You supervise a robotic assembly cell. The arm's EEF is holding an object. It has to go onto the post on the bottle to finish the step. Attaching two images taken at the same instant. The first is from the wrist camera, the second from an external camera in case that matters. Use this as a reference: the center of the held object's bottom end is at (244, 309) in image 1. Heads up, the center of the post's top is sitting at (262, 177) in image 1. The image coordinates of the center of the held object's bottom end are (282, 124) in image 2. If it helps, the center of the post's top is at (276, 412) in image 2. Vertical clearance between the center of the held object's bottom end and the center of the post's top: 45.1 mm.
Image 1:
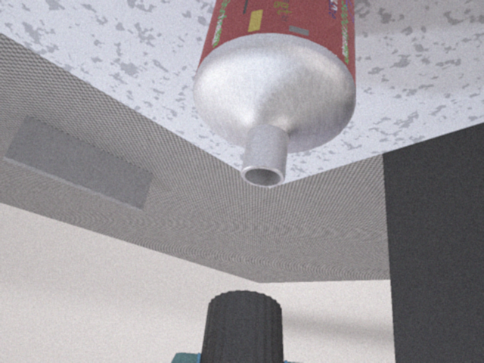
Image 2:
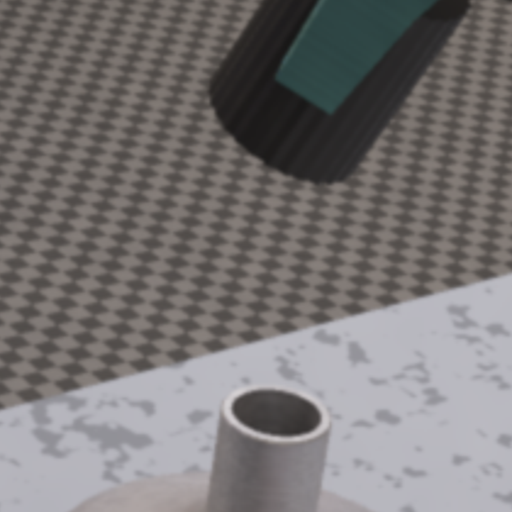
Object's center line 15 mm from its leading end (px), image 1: (242, 360)
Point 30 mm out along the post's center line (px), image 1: (252, 259)
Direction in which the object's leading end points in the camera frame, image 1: [0.05, -0.66, 0.75]
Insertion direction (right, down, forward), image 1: [0.14, -0.89, 0.43]
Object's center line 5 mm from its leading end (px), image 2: (301, 98)
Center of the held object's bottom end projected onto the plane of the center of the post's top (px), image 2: (240, 404)
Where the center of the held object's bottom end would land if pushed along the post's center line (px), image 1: (261, 184)

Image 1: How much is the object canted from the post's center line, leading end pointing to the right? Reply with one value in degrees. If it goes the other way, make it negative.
-4

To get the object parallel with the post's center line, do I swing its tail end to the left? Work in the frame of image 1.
Yes

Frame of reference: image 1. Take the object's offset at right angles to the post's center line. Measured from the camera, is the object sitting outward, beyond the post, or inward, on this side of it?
Outward

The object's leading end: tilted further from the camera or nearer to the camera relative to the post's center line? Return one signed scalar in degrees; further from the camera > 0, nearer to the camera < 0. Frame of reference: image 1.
23

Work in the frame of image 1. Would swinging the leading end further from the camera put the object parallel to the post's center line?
No
